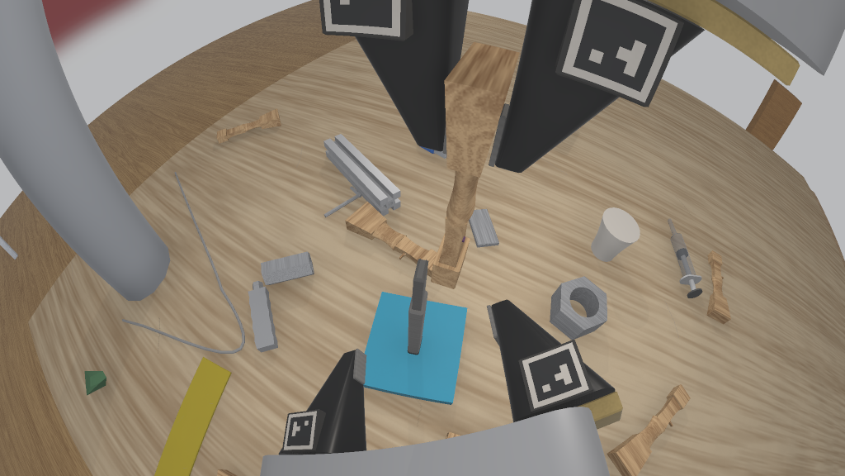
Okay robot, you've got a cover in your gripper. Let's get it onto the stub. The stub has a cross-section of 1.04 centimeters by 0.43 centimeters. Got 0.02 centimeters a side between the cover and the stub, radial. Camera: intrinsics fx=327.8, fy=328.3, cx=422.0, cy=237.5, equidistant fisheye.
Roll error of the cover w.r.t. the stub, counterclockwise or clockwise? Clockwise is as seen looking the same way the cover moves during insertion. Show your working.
Across its lower end, its midline runs from [436, 265] to [460, 273]
Matched to the stub, that would run from [436, 267] to [460, 271]
So it's rolled about 8° clockwise
Answer: clockwise
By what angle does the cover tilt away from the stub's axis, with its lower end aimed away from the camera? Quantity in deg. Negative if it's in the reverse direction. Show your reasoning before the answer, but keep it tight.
If it were straight, the cover would be seen about 32° from end-on
It's seen about 32° from end-on
Its top leans 32 - 32 = 0°
Answer: 0
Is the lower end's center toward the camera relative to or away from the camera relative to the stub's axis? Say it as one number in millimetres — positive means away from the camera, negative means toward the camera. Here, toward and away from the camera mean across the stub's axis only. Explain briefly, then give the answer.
Lower end at [448, 269], stub at [421, 269]
Gap along the axis ≈ 0.2 mm
Pushed straight on, it lands at [448, 269]
Its miss has a component of 3.4 px away from the camera
Scale that way ≈ 2.17 px/mm
Offset = 3.4 / 2.17 = 1.6 mm
Answer: 1.6
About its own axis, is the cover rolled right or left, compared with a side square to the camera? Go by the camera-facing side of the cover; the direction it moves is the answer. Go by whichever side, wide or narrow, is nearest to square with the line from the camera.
left
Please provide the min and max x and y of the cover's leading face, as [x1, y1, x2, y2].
[430, 250, 465, 289]
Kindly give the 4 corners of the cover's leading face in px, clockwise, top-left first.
[442, 250], [465, 257], [454, 289], [430, 282]
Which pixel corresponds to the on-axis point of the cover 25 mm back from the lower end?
[456, 229]
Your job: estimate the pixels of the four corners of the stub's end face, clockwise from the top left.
[418, 258], [427, 259], [423, 280], [413, 278]
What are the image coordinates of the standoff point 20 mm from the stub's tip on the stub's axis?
[423, 238]
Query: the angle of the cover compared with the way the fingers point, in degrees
0°
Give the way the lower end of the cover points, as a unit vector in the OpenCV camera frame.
[-0.05, 0.60, 0.80]
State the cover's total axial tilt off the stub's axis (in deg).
0°
